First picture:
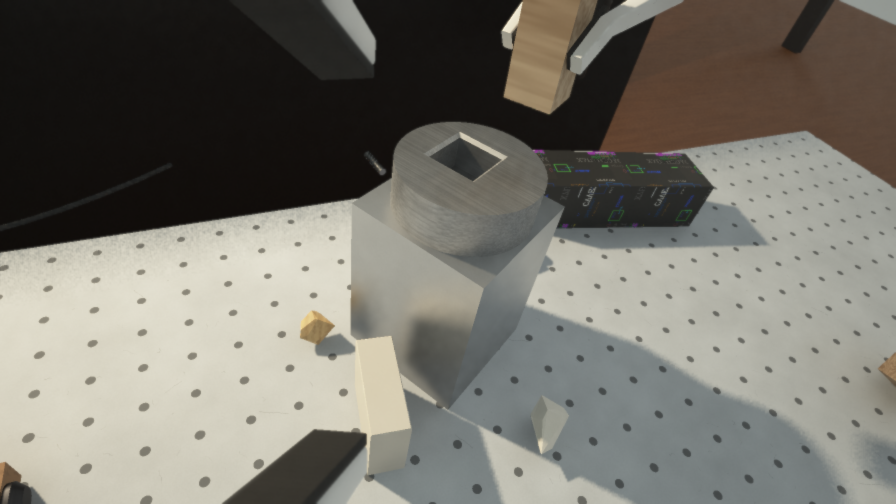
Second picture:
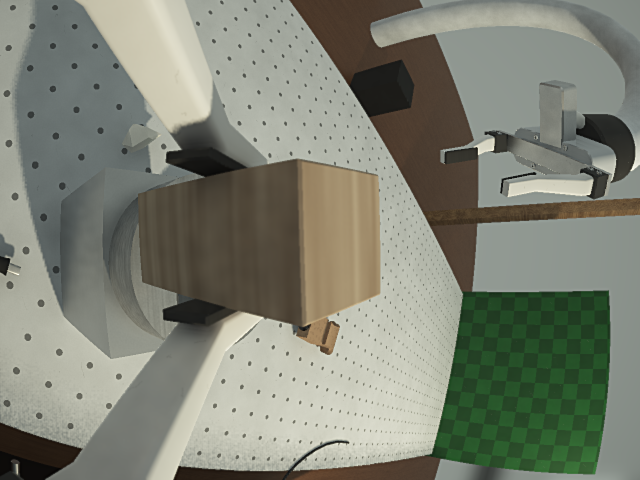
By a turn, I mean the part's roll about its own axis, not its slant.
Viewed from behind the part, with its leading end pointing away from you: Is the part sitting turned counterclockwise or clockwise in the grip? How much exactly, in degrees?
counterclockwise, 4 deg

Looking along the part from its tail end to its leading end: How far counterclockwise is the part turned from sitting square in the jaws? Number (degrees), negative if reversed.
4

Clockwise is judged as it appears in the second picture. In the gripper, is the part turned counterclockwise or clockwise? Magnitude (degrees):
counterclockwise, 4 deg

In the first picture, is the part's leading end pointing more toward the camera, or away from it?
away

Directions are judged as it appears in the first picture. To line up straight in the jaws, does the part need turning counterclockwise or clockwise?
clockwise
